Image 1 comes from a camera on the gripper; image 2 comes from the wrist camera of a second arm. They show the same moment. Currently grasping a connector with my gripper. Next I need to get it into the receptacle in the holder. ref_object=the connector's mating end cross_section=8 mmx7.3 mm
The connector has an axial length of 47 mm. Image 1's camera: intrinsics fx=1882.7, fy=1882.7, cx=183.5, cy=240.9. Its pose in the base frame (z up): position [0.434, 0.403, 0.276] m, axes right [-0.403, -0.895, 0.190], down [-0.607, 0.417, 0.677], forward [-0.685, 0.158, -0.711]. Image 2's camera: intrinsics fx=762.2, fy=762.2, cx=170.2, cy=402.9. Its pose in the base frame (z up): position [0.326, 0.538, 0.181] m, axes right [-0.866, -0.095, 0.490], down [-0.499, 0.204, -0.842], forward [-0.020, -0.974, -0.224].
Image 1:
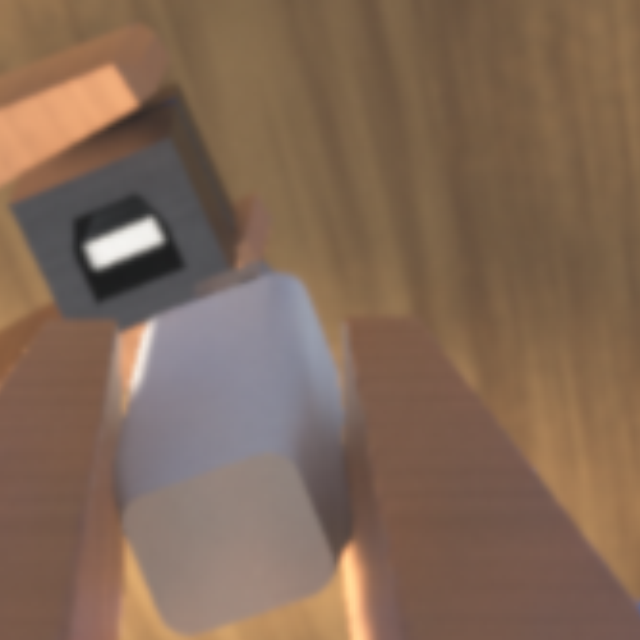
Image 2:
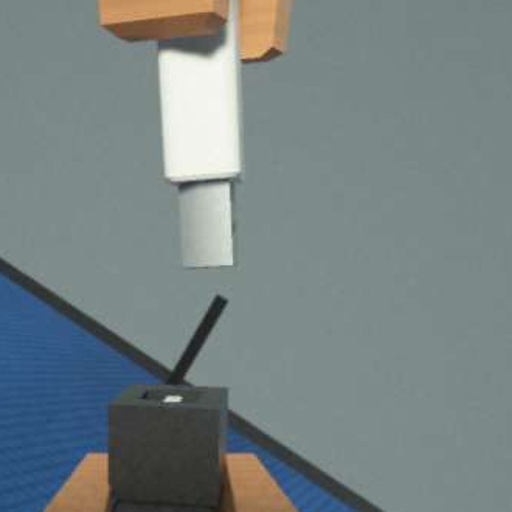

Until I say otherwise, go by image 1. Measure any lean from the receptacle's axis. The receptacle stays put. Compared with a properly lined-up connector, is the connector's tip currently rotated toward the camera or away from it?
The tip is rotated 4° away from the camera.

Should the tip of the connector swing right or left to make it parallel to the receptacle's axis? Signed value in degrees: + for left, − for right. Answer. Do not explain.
2

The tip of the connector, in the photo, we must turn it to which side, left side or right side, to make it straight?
left

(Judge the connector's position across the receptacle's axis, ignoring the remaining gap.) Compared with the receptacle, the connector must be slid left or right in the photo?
Left

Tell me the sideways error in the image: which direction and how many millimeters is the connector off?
Right, 10.5 mm

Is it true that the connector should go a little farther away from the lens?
Yes

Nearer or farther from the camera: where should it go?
farther
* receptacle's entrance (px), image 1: (123, 246)
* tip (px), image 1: (245, 312)
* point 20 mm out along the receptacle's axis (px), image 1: (108, 325)
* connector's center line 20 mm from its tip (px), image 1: (239, 392)
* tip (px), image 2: (210, 267)
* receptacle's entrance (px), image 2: (171, 395)
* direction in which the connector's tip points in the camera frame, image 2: [0.06, 0.98, 0.19]
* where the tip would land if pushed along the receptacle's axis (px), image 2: (207, 384)
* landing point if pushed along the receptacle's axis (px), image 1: (244, 245)
